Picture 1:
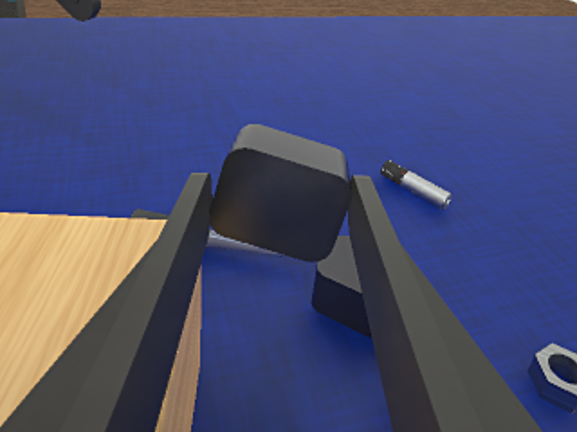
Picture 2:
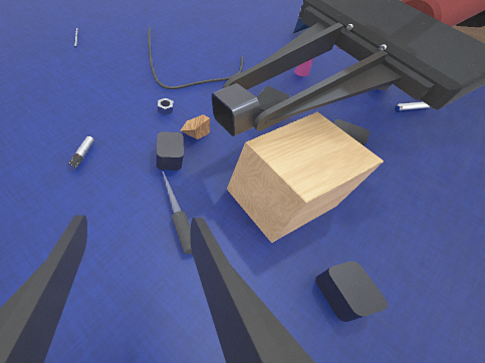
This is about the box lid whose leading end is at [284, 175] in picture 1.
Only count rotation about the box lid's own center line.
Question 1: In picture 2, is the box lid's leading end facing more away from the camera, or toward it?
Toward

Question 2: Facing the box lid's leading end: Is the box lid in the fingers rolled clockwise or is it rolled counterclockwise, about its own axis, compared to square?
Counterclockwise

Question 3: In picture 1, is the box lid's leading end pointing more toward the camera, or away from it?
Away
